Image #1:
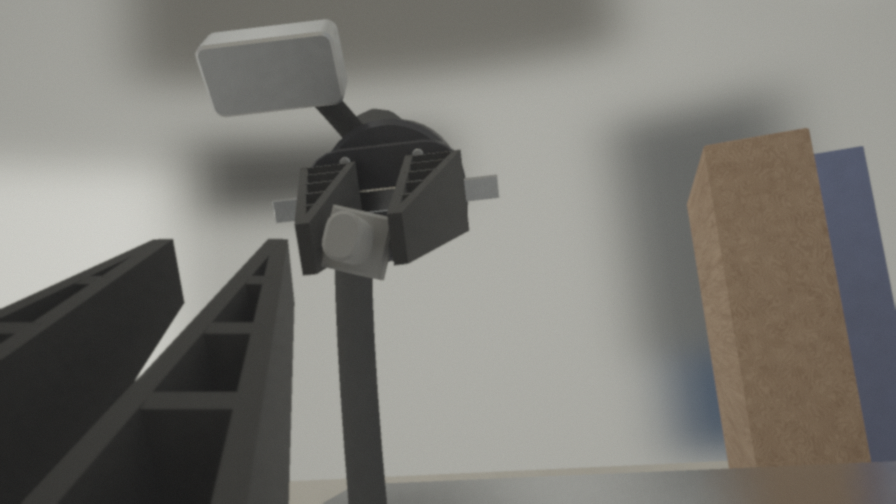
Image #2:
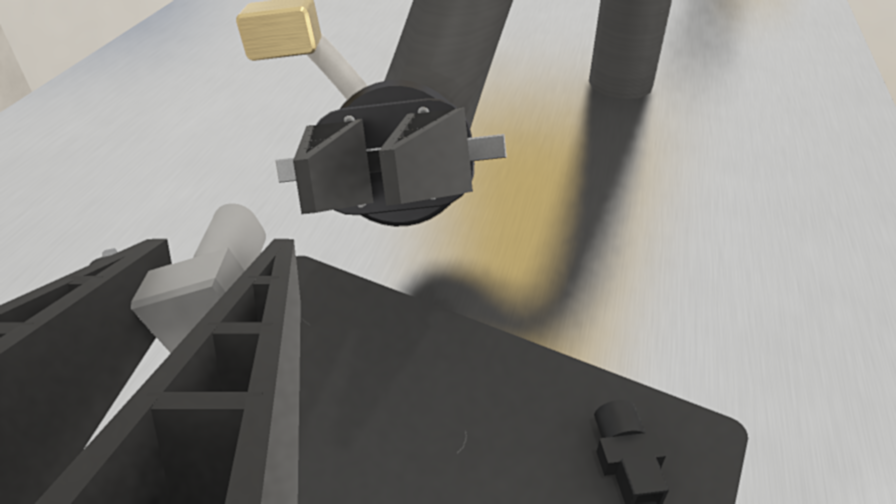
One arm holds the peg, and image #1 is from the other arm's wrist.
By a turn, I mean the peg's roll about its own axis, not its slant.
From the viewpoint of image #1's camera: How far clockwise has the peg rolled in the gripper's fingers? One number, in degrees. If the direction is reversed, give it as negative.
19

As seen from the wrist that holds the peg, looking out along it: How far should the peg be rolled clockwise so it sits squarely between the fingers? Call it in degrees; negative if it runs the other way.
19

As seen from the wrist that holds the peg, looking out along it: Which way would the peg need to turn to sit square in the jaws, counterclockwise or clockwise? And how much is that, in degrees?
19° clockwise

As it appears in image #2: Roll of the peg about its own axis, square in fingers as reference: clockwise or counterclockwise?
counterclockwise
